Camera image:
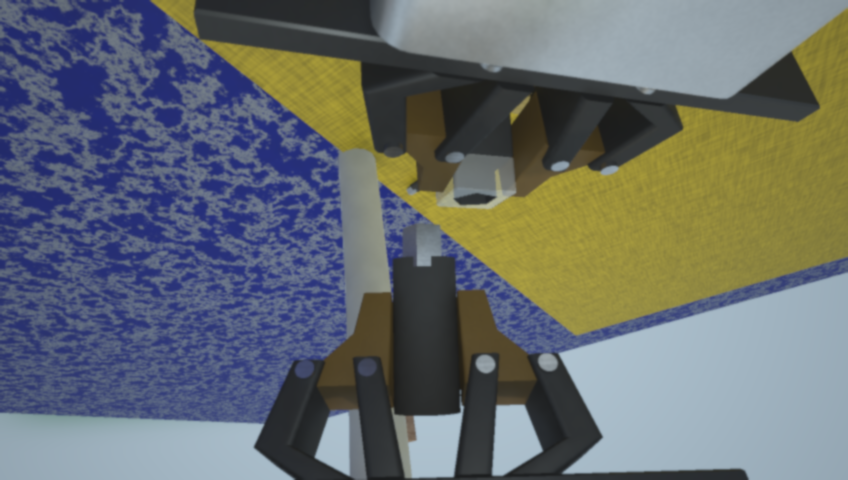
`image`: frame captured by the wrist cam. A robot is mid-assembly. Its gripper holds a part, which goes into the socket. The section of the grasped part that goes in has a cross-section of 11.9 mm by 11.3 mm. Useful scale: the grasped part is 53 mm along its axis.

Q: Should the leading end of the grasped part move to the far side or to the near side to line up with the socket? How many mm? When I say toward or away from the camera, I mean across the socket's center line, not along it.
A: 2.2 mm to the near side
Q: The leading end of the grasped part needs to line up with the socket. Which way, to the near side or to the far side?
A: near side
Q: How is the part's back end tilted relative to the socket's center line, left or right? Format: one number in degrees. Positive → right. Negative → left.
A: 0
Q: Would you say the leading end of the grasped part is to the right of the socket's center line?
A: no
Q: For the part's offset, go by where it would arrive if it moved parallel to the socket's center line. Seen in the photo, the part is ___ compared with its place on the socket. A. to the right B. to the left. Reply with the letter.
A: B
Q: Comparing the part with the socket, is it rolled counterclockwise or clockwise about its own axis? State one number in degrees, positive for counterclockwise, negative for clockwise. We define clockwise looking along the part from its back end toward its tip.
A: 16
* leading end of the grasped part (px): (423, 227)
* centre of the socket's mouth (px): (474, 199)
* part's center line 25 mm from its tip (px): (425, 311)
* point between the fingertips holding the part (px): (424, 307)
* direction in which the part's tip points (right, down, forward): [-0.02, -0.98, 0.20]
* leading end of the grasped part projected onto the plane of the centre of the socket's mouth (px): (422, 204)
